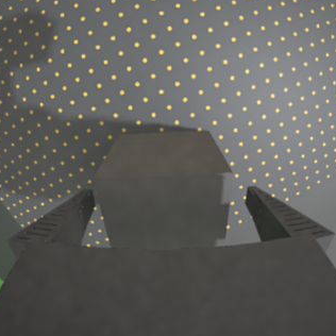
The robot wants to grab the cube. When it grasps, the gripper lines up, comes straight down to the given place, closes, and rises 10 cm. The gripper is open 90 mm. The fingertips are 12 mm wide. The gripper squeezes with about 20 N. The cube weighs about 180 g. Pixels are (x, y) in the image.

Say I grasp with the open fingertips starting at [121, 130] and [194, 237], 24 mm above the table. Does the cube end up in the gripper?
Yes.
